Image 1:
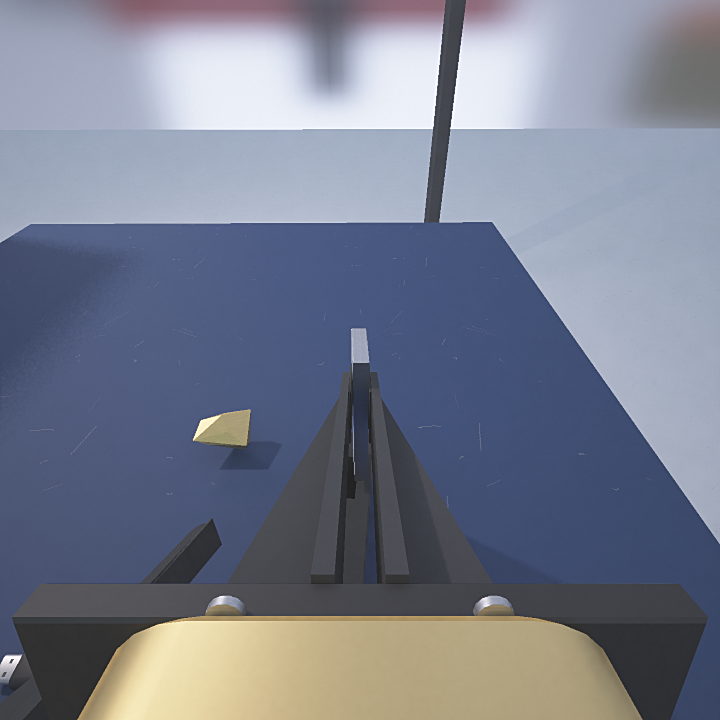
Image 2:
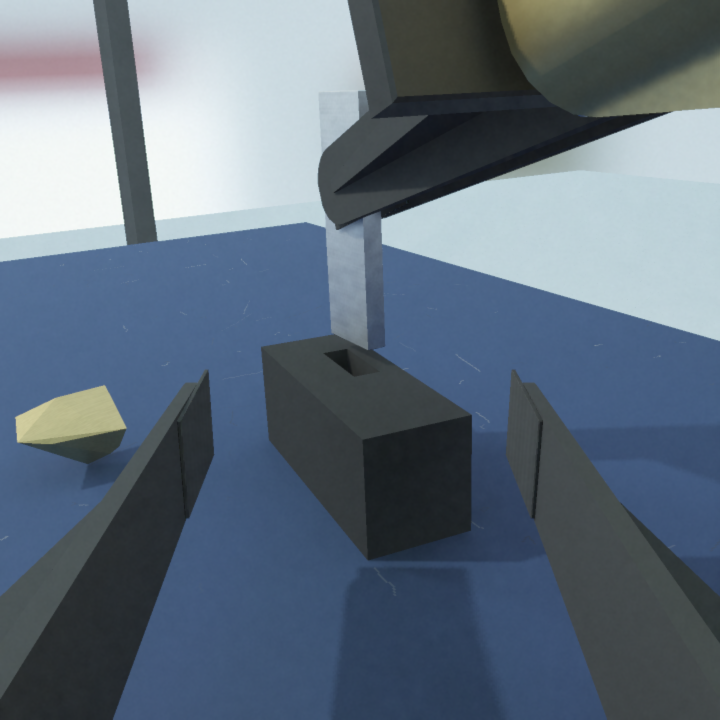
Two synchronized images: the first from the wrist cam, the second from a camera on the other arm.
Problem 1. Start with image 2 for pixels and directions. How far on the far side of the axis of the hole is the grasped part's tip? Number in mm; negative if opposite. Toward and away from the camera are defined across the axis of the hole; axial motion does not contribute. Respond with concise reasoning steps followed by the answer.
Image 2: tip at [357, 339], hole at [350, 362]
Image 1: tip at [359, 462], hole at [348, 476]
Let g be the gap along the axis, d the offset away from image 2's camera, and s the offset to the right in image 2
s ≈ 2.1 mm
In image 2 it looks 5.6 mm out along the axis: 0.94 g + 0.33 d = 5.6
In image 1 it looks 4.8 mm across the axis (right is positive): 0.5 d + 0.86 s = 4.8
Solving: g = 3.9 mm, d = 6.0 mm
So: 6.0

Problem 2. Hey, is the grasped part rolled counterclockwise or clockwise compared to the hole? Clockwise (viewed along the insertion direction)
counterclockwise

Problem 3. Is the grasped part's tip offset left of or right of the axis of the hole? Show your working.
Tip at [357, 339], hole at [350, 362]
Gap along the axis ≈ 3.8 mm
Pushed straight in, it lands at [358, 353]
Its miss has a component of 8.1 px right
Scale that way ≈ 3.94 px/mm
Offset = 8.1 / 3.94 = 2.1 mm
So: right

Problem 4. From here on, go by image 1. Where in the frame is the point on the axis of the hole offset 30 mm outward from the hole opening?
[347, 426]

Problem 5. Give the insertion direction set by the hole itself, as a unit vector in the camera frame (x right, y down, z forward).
[0.00, 0.78, 0.63]

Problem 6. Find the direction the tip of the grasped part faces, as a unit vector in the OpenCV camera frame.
[0.00, 0.78, 0.63]

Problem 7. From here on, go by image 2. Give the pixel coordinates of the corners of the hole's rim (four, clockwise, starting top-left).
[322, 353], [347, 348], [380, 371], [354, 376]

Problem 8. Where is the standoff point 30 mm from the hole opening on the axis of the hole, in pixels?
[344, 243]

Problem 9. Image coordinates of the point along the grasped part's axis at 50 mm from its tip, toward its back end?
[348, 137]

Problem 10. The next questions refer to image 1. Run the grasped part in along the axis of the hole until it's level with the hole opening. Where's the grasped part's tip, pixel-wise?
[359, 467]

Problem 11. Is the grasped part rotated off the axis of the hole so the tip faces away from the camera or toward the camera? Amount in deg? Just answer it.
0 degrees
